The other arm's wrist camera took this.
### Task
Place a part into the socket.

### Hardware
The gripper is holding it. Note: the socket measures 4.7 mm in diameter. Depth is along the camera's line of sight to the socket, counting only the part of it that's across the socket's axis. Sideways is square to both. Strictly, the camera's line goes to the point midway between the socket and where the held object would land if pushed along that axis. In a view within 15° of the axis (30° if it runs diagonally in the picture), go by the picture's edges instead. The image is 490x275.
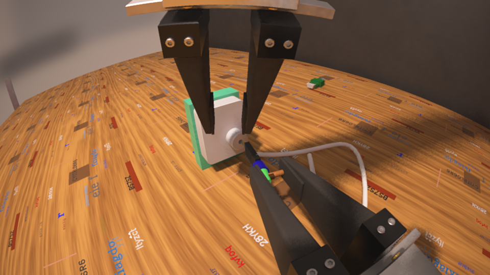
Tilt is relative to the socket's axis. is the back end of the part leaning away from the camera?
no
